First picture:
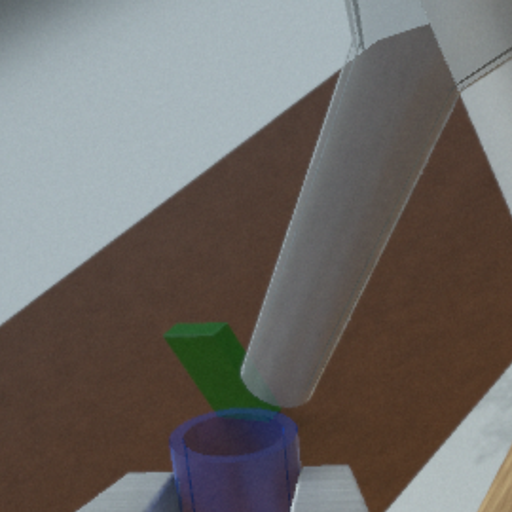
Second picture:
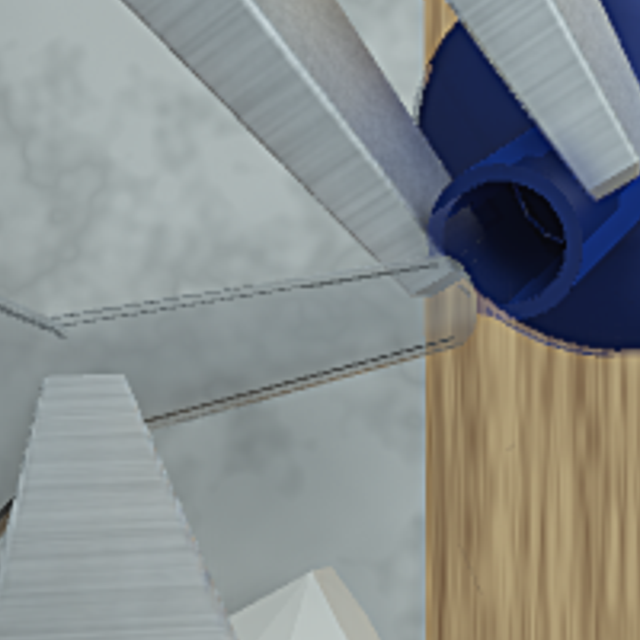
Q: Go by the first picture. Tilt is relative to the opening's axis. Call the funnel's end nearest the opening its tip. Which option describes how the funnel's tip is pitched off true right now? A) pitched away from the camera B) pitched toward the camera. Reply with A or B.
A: A

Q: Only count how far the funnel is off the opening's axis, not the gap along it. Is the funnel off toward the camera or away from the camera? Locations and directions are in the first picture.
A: away from the camera

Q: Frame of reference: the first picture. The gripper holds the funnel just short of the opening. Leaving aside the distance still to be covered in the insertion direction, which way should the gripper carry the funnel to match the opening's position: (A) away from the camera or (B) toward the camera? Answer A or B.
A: B

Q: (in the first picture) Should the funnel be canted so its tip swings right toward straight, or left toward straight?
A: Right

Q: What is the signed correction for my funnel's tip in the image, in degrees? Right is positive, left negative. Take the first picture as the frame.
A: 20°

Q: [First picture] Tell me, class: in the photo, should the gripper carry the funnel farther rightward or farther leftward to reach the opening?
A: It should carry it farther leftward.

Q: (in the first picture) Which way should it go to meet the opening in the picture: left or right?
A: Left

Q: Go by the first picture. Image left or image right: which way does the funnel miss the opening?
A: Image right
